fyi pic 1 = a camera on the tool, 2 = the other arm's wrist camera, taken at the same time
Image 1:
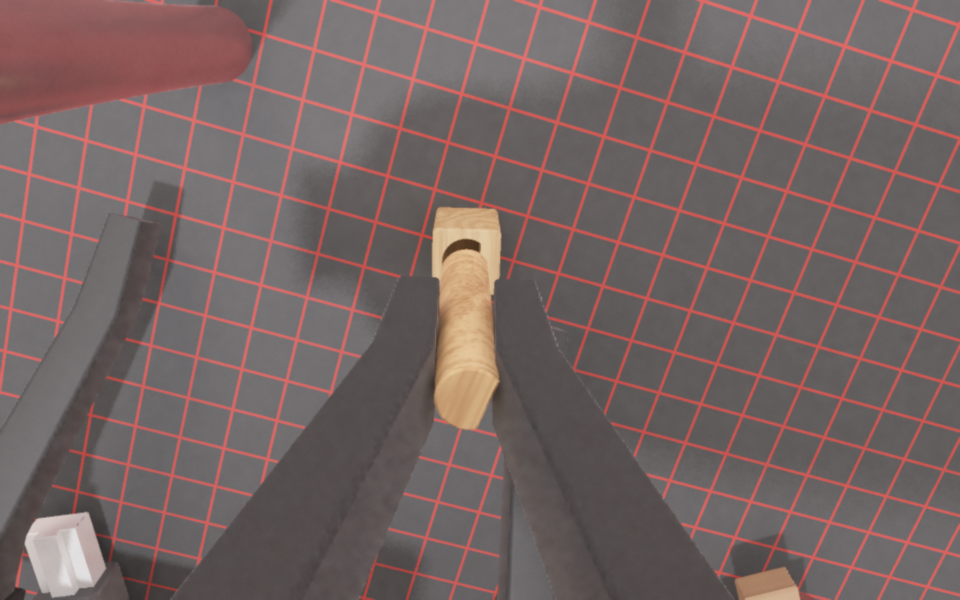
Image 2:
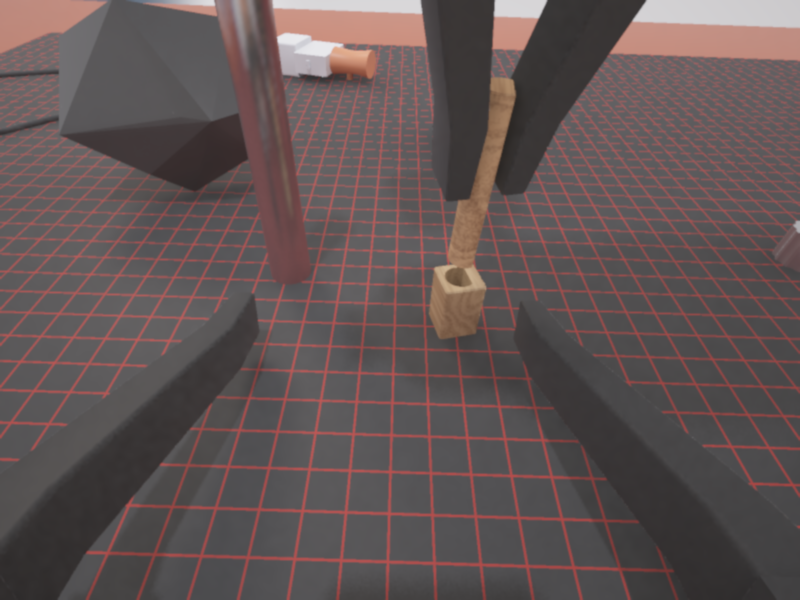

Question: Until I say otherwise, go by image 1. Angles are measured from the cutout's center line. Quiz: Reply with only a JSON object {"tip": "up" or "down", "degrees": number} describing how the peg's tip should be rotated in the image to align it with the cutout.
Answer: {"tip": "down", "degrees": 4}
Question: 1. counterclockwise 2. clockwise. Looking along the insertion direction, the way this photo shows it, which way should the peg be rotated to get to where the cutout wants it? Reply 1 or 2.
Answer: 1
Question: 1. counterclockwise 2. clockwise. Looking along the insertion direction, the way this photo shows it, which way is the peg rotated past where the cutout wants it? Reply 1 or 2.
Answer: 2
